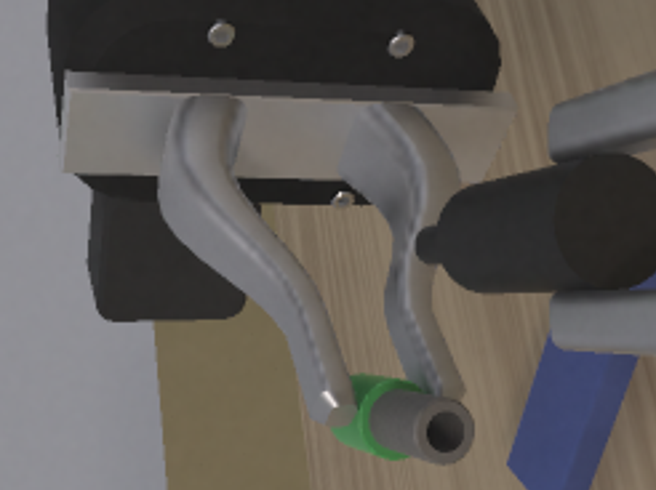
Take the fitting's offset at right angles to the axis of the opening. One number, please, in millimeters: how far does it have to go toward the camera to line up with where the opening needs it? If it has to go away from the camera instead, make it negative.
-4 mm
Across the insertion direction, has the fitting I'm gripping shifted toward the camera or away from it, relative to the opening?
It has shifted toward the camera.
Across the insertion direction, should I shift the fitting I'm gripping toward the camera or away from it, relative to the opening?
I should shift it away from the camera.
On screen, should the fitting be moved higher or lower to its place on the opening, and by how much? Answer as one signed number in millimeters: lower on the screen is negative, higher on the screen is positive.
-24 mm
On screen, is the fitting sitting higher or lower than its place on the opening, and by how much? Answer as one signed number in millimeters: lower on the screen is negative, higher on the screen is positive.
+24 mm
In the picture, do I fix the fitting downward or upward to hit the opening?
Fix it downward in the picture.
